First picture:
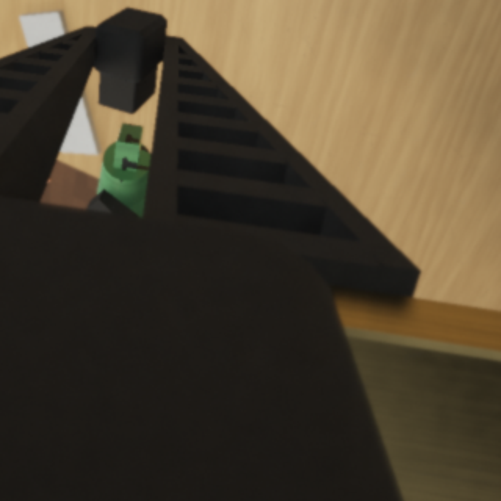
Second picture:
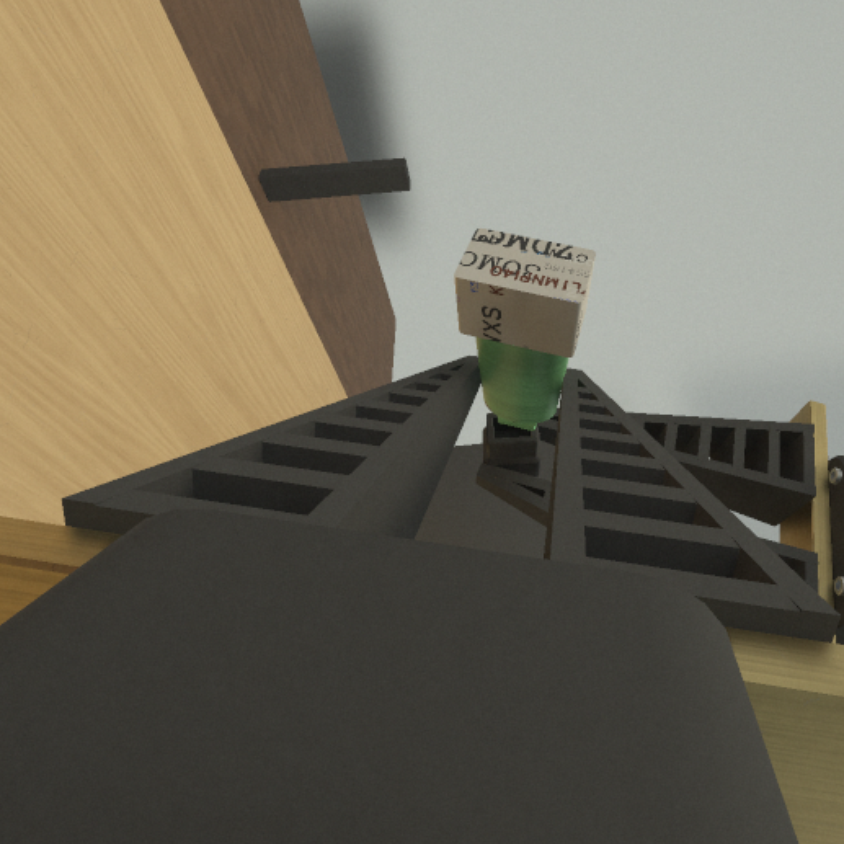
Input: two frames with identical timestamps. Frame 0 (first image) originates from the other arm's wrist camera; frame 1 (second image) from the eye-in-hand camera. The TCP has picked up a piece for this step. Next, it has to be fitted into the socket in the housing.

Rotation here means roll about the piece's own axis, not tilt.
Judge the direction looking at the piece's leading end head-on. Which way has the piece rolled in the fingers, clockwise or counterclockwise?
Counterclockwise

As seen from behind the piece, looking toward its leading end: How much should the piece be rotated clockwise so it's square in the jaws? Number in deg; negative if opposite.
-7

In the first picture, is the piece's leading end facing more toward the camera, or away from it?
Toward

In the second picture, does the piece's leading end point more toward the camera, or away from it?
Away
